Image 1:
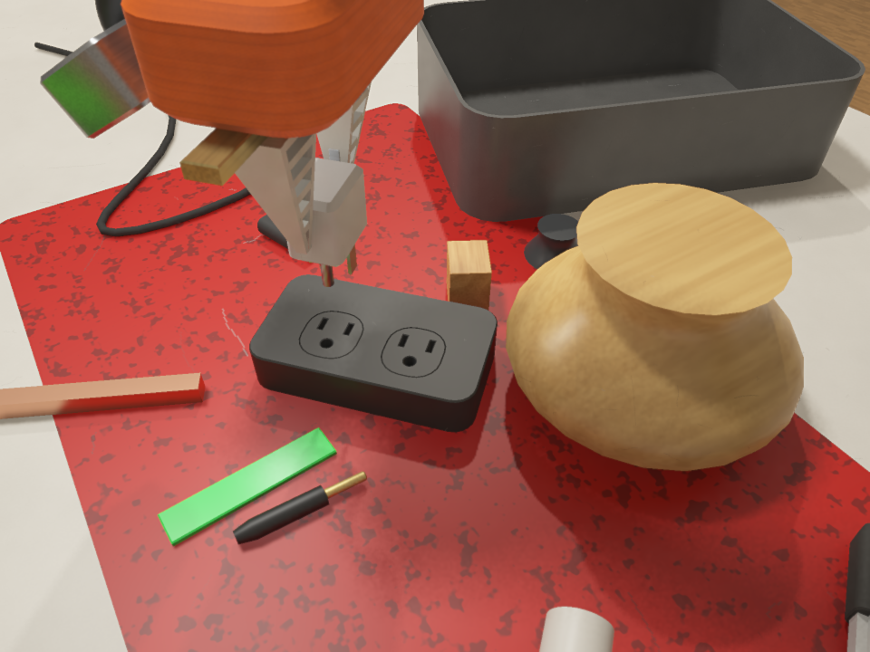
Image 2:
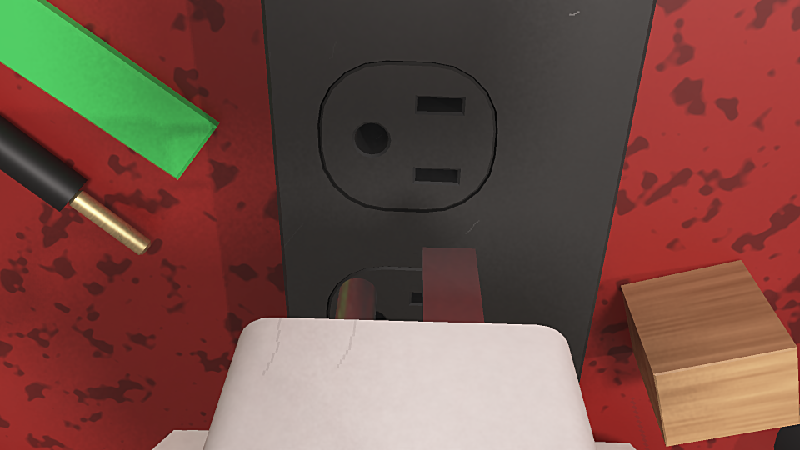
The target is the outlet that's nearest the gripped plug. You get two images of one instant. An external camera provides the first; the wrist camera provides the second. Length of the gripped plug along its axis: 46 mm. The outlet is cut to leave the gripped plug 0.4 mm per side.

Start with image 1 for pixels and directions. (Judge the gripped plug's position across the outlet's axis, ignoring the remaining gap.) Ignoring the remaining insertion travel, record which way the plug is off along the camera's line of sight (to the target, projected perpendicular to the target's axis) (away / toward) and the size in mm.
Toward, 1.1 mm
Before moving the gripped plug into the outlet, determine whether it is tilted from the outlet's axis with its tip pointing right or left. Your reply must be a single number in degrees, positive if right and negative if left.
-1
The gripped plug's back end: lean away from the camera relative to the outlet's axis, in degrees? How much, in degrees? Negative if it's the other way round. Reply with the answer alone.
1
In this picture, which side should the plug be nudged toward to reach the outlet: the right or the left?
It should be nudged toward the left.
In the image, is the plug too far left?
No
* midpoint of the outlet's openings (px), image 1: (331, 334)
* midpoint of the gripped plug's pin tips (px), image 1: (334, 275)
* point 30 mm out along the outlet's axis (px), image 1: (324, 284)
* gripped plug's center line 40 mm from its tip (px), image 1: (323, 193)
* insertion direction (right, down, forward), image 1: [0.00, 0.70, 0.71]
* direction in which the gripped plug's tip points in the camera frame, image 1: [-0.01, 0.72, 0.70]
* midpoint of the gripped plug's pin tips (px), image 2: (405, 292)
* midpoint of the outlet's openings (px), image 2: (407, 141)
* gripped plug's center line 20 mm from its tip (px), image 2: (401, 410)
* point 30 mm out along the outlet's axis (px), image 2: (398, 239)
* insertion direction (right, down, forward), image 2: [0.04, -0.52, 0.85]
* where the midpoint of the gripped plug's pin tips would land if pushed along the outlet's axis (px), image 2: (413, 166)
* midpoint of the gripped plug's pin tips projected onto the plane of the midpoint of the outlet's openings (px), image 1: (341, 334)
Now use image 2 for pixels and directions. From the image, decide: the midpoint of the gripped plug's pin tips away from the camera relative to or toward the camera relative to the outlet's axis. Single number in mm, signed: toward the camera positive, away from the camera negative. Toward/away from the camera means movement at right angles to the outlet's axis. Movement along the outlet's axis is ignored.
-4.5
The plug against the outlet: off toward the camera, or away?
away
